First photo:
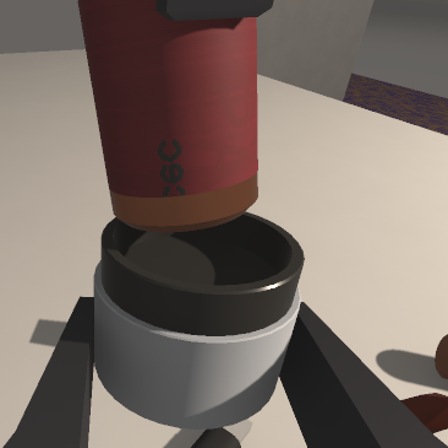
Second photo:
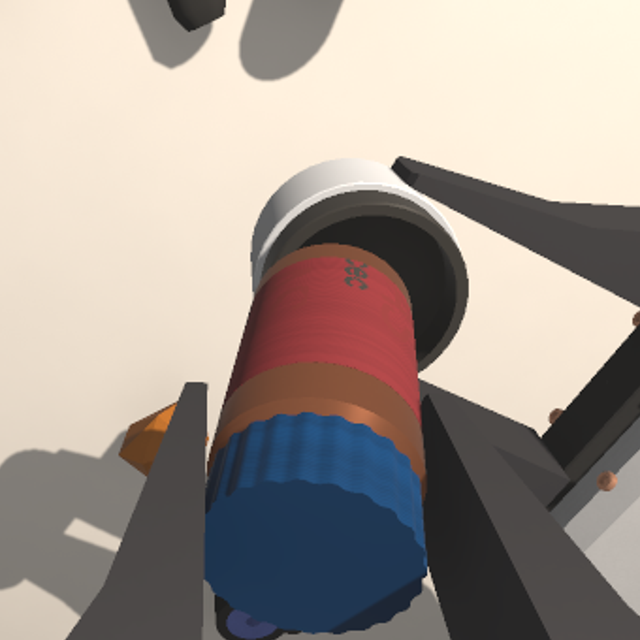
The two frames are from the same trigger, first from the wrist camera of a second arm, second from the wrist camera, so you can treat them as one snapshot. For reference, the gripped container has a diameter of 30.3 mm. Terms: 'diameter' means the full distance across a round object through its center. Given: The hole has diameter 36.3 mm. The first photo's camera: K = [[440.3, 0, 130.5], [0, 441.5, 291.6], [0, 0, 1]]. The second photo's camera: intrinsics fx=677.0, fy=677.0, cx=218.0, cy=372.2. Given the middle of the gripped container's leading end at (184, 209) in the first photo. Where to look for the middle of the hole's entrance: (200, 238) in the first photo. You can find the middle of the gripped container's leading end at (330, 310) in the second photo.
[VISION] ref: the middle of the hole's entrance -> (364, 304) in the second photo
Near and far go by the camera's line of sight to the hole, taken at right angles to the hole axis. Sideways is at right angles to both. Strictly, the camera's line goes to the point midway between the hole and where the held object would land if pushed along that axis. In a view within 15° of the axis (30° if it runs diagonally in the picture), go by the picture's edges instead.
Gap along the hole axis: 3.5 mm
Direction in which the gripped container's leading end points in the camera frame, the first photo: [0.14, 0.88, 0.46]
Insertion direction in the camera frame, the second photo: [0.02, -0.48, 0.87]
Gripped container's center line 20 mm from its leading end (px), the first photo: (175, 109)

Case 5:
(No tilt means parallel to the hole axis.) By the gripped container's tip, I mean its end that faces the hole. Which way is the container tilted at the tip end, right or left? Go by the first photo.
Right

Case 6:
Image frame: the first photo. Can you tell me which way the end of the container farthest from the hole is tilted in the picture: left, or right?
Left
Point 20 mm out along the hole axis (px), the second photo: (383, 350)

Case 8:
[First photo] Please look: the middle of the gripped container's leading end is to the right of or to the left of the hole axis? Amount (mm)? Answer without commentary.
4.2 mm left

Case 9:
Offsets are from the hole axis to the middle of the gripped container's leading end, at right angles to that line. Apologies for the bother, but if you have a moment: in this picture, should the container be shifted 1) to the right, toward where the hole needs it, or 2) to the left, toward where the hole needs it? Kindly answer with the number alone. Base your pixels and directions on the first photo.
1

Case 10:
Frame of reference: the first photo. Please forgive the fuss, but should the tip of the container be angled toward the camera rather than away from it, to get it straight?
No
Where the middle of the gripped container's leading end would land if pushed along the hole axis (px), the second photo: (328, 303)
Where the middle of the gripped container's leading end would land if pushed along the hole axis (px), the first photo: (182, 224)
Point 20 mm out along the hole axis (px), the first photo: (215, 138)
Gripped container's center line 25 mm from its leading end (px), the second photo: (322, 387)

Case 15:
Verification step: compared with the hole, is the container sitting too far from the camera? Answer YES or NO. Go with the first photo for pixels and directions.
YES

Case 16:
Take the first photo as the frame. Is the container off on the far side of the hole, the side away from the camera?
Yes

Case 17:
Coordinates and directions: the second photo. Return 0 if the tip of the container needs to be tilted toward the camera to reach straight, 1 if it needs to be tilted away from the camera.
1

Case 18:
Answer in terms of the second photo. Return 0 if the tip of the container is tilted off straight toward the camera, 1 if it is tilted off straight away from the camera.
0
